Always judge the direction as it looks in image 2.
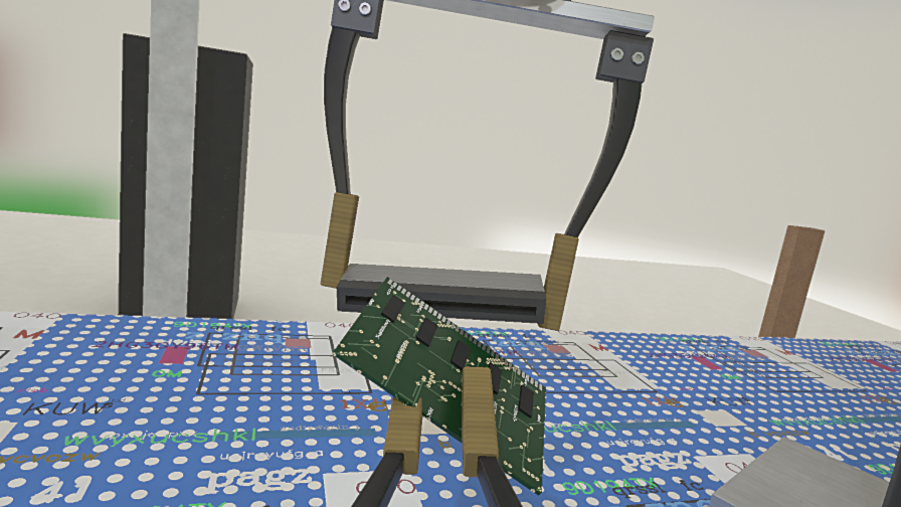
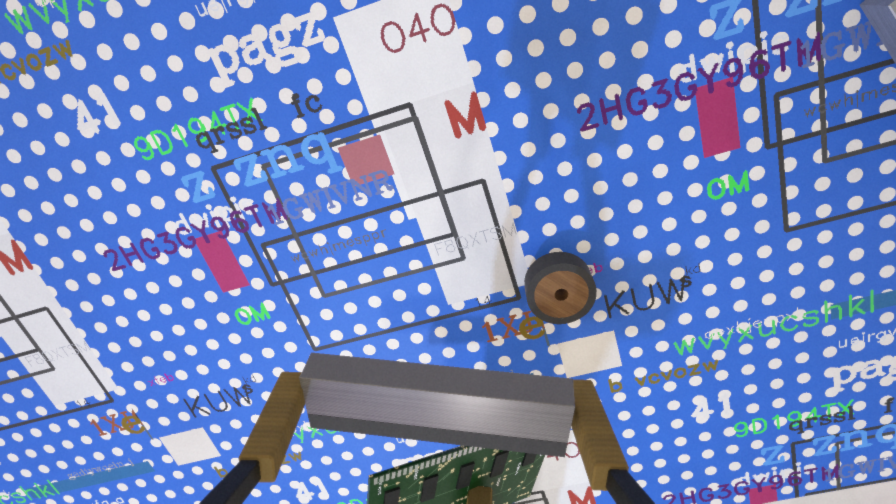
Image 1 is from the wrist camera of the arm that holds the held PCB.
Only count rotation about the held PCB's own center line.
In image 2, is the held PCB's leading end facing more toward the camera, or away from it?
Toward
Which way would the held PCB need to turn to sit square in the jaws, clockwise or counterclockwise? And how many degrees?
Clockwise, 32°
